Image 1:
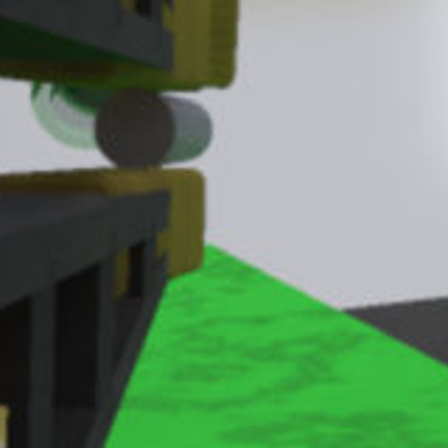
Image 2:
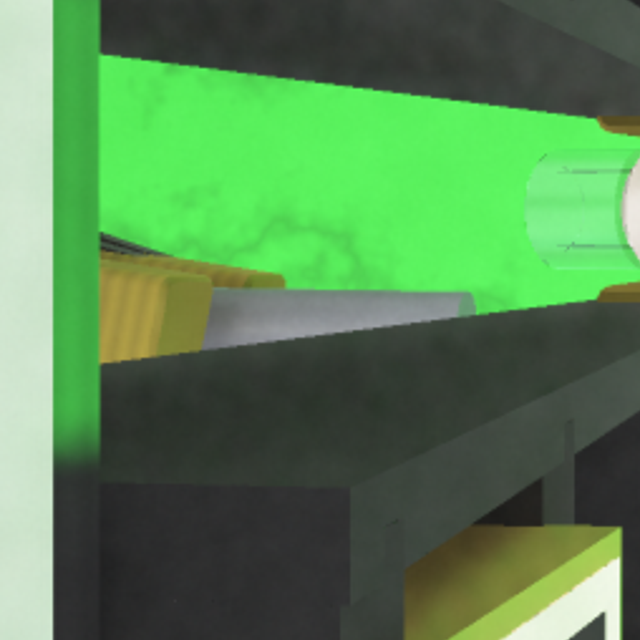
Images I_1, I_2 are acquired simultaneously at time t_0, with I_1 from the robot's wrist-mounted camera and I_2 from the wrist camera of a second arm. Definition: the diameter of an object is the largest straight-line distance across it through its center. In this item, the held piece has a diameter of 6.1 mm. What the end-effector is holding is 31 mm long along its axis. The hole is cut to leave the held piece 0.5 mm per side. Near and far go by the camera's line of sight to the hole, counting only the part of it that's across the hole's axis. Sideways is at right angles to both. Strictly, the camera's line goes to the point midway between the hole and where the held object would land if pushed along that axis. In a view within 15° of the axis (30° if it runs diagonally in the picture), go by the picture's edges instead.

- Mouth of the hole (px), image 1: (84,100)
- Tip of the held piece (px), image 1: (181,130)
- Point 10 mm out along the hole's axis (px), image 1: (66,134)
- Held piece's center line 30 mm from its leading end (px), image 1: (137,129)
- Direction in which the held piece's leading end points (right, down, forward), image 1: [-0.06, 0.01, 1.00]
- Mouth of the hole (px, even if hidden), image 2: (558,209)
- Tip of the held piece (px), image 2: (466,324)
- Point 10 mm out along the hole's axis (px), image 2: (465,209)
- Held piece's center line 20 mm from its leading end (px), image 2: (245,321)
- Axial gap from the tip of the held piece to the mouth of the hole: 9.2 mm
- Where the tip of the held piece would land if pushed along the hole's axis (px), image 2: (552,326)
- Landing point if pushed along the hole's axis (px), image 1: (191,98)
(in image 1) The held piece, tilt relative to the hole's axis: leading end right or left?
Right
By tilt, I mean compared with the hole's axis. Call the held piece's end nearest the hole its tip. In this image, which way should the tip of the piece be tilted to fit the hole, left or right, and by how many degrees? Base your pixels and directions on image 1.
Left, 8 degrees
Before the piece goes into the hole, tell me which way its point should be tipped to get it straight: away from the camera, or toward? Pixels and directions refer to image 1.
Toward
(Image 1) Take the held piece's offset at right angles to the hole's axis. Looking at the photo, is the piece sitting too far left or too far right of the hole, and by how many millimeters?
Too far right, 9.9 mm
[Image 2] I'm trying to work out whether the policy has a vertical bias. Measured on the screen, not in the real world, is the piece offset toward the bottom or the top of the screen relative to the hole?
Bottom
